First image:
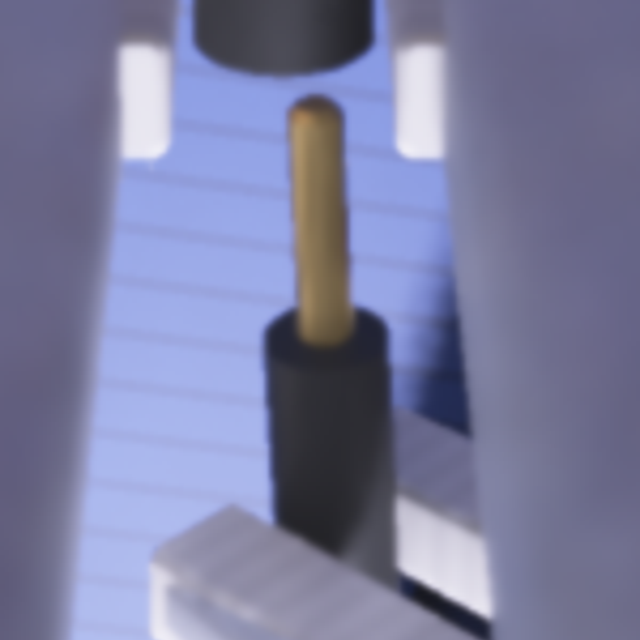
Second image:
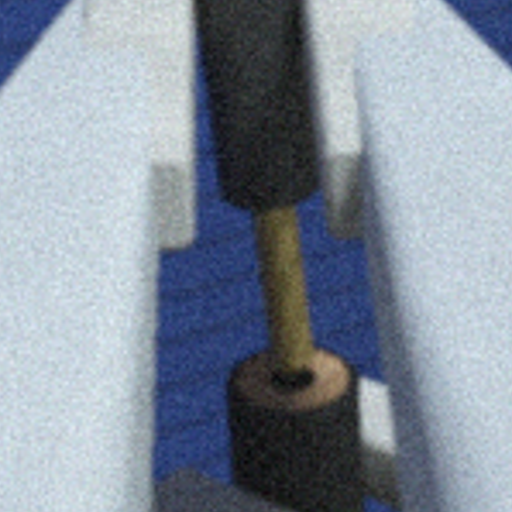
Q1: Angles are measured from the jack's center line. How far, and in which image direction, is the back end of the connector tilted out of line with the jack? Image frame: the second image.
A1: 4° to the left
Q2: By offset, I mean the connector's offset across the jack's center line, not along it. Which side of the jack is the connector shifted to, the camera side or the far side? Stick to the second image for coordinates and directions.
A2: The camera side, 3 mm.
